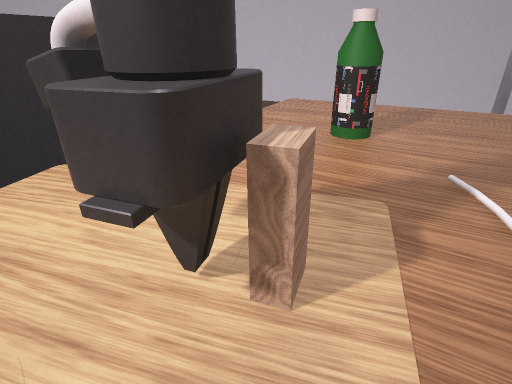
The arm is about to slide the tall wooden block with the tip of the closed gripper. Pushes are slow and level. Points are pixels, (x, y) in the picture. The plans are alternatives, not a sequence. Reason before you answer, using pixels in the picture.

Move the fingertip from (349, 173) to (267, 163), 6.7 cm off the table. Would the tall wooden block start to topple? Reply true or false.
Center of mass: (281, 217)
The push is 6.7 cm up, and the edge of the base is 1.2 cm past the center of mass.
Tipping takes table friction over about 0.2, and most tables have more.
Answer: true

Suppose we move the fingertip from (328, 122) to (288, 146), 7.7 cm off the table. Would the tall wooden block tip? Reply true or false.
Center of mass: (281, 217)
The push is 7.7 cm up, and the edge of the base is 1.8 cm past the center of mass.
Tipping takes table friction over about 0.2, and most tables have more.
Answer: true
